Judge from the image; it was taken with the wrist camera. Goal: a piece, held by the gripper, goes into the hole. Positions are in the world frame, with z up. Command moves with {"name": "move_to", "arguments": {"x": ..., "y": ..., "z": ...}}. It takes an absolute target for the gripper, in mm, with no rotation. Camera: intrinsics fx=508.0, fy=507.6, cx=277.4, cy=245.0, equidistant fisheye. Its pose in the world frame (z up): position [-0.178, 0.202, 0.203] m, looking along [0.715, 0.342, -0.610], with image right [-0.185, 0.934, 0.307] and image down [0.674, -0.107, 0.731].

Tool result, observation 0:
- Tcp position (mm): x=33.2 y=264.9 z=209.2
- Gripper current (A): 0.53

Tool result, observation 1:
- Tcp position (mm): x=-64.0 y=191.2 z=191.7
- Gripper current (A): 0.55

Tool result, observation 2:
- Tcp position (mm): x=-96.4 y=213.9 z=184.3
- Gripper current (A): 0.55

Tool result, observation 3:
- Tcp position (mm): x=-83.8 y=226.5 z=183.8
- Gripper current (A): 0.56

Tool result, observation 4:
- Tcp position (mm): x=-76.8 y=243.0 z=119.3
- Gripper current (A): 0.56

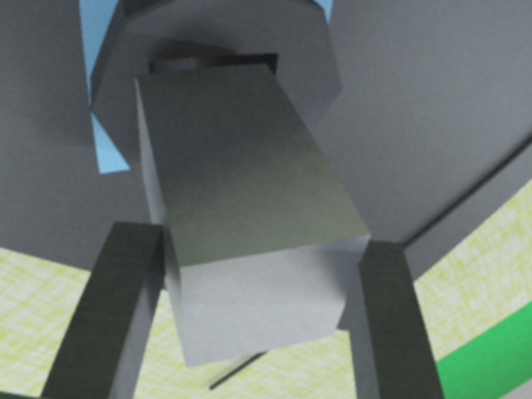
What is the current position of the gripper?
x=-76.8 y=243.0 z=119.3
